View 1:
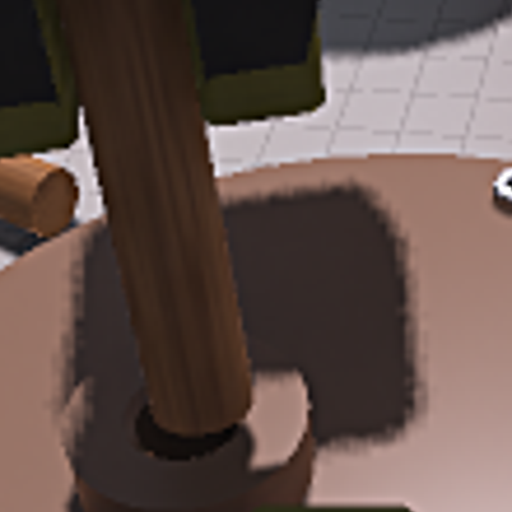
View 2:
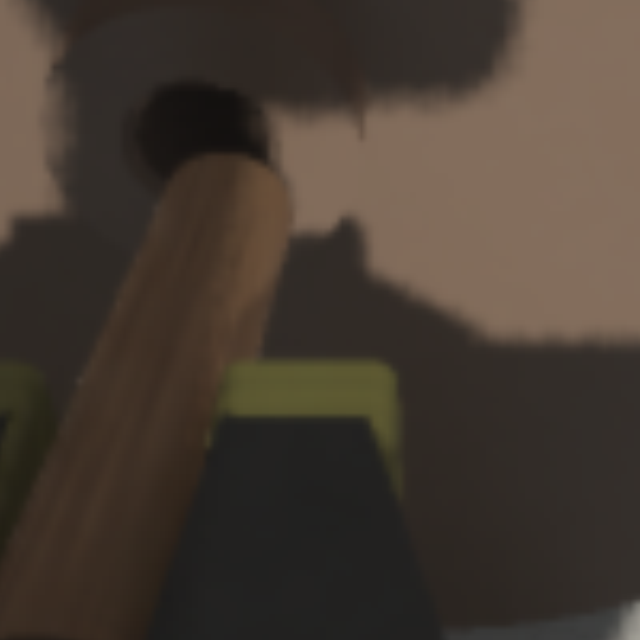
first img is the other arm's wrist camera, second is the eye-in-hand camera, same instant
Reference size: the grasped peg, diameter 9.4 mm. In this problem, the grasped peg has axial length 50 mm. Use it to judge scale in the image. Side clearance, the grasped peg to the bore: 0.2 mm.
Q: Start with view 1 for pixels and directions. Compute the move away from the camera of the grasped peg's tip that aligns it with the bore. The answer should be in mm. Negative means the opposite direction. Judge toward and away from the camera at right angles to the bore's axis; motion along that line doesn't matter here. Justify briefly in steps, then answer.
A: View 1: leading end at [203, 404], bore at [184, 414]
View 2: leading end at [228, 212], bore at [201, 149]
Let g be the gap along the axis, d the offset away from view 1's camera, and s the offset to the right in view 1
s ≈ 1.9 mm
In view 1 it looks 0.6 mm out along the axis: 0.7 g + 0.71 d - 0.01 s = 0.6
In view 2 it looks 3.9 mm out along the axis: 0.59 g - 0.74 d - 0.31 s = 3.9
Solving: g = 3.9 mm, d = -3.0 mm
Answer: 3.0
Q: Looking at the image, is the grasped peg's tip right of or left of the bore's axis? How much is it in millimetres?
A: Right, 1.9 mm
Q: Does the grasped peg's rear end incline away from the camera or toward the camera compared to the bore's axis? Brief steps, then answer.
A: If it were straight, the grasped peg would be seen about 45° from end-on
It's seen about 56° from end-on
Its rear end leans 56 - 45 = 11° away from the camera, so its leading end points toward the camera
Answer: Away
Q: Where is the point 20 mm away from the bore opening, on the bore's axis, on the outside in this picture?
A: [148, 250]
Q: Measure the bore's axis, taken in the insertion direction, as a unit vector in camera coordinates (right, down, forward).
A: [0.11, 0.63, 0.77]
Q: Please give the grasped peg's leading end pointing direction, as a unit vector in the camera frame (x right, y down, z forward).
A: [0.14, 0.76, 0.63]
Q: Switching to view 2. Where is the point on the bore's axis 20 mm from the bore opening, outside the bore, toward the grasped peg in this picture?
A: [159, 332]
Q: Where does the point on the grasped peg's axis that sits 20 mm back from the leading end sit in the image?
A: [177, 357]
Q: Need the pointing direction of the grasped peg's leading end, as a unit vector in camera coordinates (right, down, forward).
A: [0.02, -0.54, 0.84]
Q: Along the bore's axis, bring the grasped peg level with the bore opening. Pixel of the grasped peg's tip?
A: [234, 180]
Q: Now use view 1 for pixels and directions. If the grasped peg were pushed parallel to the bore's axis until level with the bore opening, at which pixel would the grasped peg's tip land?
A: [209, 433]
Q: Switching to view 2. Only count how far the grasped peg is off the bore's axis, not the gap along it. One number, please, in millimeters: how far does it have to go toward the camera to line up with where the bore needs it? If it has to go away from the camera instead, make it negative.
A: +2.1 mm
